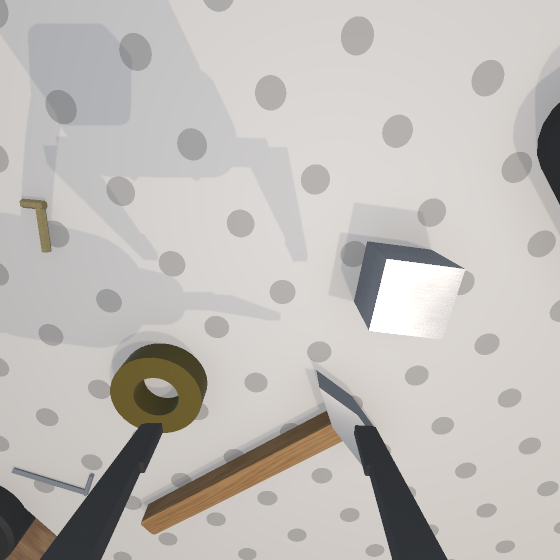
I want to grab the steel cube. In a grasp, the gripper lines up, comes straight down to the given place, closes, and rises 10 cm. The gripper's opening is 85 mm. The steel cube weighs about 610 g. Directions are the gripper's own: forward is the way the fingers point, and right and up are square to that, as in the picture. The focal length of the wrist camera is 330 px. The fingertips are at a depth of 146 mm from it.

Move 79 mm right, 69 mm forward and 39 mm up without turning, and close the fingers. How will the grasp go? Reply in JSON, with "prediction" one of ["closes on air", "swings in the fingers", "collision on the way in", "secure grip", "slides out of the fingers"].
{"prediction": "secure grip"}

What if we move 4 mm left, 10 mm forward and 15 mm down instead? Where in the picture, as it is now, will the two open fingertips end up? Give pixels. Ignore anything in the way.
(164, 436) and (338, 438)

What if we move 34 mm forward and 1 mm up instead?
(184, 378) and (341, 380)
